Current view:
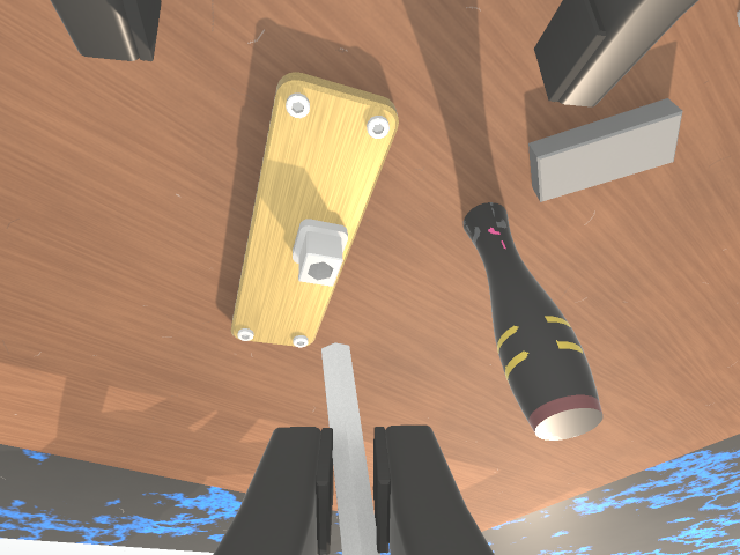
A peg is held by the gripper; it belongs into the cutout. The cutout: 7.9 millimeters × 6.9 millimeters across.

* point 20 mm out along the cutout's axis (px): (321, 324)

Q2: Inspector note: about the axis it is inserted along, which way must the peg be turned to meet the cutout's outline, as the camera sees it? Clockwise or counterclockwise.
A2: clockwise
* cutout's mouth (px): (320, 271)
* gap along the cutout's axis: 35 mm

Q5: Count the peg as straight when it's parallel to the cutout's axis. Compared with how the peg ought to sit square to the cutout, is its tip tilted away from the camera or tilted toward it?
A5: Toward it

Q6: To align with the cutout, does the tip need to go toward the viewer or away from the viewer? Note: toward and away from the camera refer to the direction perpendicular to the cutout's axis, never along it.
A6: away

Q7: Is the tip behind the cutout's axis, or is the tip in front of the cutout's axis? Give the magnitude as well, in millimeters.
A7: 9 mm in front
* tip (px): (335, 350)
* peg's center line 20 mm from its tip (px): (346, 434)
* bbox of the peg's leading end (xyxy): [321, 342, 349, 358]

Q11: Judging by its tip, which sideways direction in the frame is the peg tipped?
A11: Left

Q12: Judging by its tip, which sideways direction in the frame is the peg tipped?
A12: Left
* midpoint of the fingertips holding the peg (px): (353, 458)
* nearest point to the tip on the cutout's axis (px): (323, 373)
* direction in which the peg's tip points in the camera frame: [-0.16, -0.76, 0.62]
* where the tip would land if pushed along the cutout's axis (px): (330, 247)
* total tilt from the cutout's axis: 6 degrees
